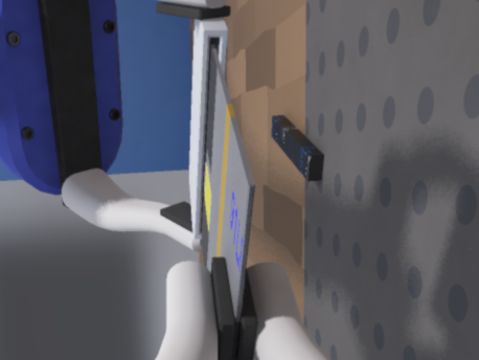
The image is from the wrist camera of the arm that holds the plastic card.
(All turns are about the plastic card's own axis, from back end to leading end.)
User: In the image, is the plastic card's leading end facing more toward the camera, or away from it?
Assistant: Away
